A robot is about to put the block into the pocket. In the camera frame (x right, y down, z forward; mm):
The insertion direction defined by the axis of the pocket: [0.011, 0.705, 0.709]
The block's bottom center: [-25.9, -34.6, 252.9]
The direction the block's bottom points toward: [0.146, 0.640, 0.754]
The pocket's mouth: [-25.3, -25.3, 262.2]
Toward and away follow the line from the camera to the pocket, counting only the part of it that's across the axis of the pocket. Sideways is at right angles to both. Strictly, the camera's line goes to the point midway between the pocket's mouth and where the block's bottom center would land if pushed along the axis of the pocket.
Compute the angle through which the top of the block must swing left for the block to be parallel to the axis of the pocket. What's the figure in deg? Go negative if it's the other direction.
-8.3
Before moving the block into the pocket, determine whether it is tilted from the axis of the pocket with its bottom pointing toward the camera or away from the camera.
Away
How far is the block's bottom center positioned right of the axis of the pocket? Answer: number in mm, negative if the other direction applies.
0
